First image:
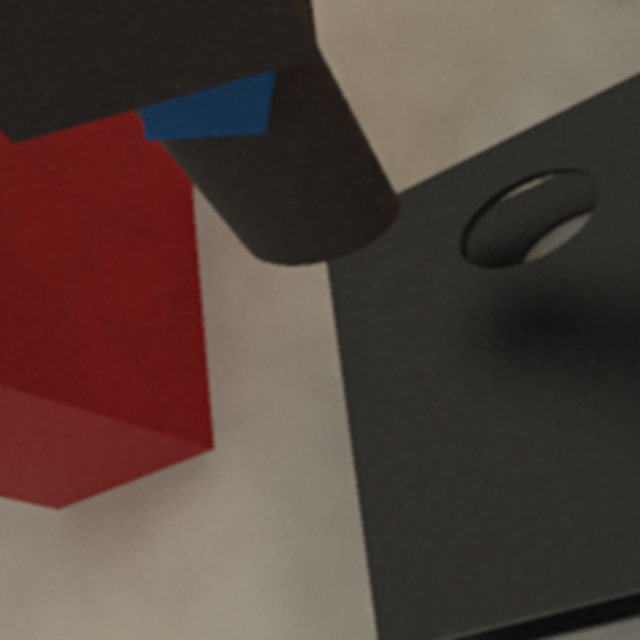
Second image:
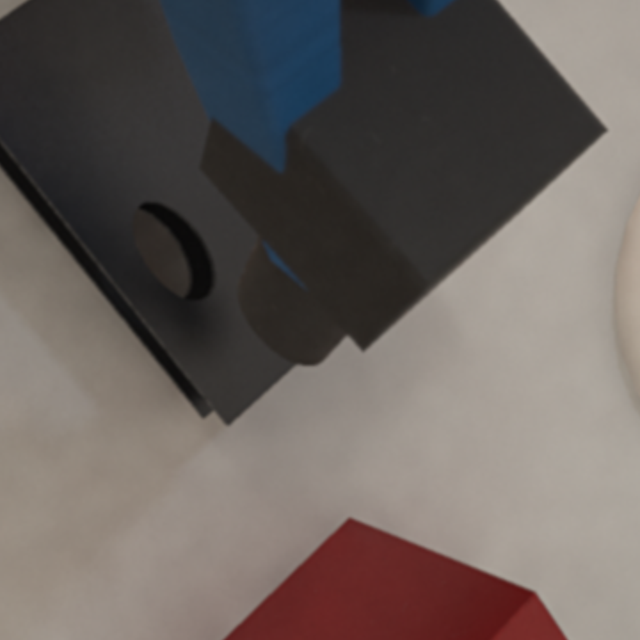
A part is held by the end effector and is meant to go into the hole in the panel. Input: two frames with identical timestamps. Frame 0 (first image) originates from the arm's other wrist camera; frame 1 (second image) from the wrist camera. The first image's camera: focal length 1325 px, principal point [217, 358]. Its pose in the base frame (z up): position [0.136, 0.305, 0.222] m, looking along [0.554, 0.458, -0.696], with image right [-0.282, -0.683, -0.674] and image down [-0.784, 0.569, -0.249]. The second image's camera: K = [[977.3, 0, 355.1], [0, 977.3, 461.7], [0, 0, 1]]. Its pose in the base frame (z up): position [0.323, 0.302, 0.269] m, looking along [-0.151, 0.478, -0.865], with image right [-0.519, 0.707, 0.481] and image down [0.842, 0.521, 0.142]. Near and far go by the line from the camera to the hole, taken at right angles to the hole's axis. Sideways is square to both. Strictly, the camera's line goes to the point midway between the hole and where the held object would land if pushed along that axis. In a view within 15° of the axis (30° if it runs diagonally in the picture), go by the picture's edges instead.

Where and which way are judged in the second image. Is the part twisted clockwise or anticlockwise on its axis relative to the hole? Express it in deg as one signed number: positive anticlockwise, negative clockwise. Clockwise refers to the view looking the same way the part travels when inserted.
-1
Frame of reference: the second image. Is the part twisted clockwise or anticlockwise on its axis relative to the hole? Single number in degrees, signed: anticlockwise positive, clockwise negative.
-1
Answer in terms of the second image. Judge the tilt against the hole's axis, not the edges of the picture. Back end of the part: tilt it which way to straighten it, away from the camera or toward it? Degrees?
Away from the camera, 12°
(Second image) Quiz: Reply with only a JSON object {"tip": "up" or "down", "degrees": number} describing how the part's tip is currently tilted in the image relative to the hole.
{"tip": "down", "degrees": 18}
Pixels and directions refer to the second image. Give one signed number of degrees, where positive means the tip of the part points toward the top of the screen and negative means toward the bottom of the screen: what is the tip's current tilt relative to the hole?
-18
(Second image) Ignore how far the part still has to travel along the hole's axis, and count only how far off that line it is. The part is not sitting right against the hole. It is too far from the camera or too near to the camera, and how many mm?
Too far from the camera, by 14.4 mm.
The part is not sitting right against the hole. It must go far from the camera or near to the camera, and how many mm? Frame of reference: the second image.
Near to the camera, by 14.4 mm.
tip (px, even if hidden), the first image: [322, 224]
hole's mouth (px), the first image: [526, 219]
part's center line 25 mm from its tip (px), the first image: [274, 153]
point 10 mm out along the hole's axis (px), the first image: [496, 199]
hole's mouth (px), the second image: [175, 252]
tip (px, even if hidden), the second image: [282, 319]
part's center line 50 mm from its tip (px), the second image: [334, 240]
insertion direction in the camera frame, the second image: [-0.48, -0.14, 0.87]
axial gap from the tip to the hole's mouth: 29.5 mm
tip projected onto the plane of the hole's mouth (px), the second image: [234, 317]
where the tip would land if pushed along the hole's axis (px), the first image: [423, 276]
